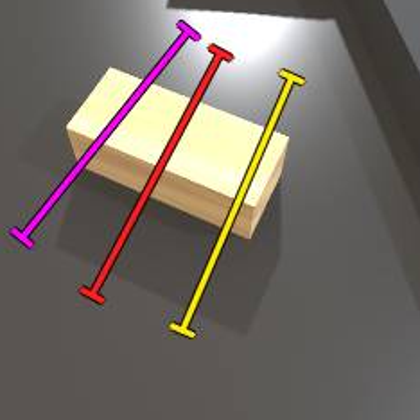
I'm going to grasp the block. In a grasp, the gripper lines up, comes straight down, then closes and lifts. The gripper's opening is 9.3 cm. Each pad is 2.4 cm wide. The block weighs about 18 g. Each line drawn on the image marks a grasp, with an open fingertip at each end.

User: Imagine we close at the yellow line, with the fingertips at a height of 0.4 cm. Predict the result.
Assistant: It's held firmly, and lifts cleanly.
